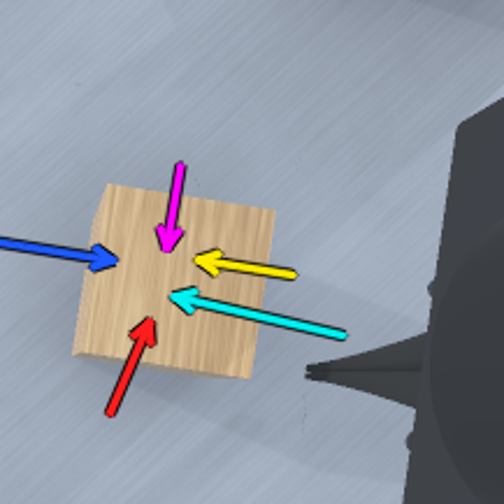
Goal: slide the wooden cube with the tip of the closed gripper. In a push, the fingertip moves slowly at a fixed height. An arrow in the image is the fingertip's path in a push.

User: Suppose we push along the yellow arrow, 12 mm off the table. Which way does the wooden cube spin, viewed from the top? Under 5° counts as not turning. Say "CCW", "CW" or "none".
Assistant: CCW
